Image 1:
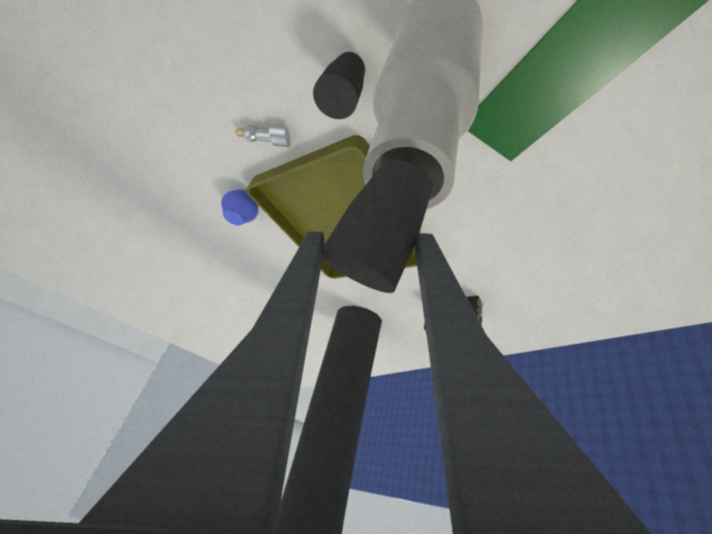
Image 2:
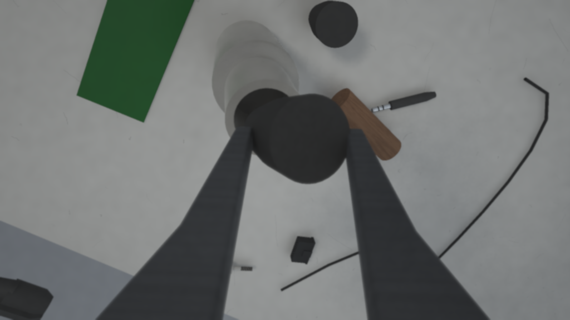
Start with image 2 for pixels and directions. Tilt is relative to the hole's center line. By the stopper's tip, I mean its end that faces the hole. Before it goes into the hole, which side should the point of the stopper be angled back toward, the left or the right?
It should be angled back toward the right.
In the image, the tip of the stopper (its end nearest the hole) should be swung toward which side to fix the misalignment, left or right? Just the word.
right
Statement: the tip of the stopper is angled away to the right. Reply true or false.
false
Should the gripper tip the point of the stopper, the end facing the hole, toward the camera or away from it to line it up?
Toward the camera
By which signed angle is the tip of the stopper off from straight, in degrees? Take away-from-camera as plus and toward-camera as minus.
+14°
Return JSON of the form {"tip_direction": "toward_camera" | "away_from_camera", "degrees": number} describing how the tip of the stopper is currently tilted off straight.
{"tip_direction": "away_from_camera", "degrees": 14}
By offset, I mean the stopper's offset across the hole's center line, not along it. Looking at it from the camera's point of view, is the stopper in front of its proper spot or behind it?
behind
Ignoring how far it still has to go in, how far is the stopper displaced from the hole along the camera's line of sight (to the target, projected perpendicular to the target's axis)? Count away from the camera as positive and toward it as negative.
+2.7 mm
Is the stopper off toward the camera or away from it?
away
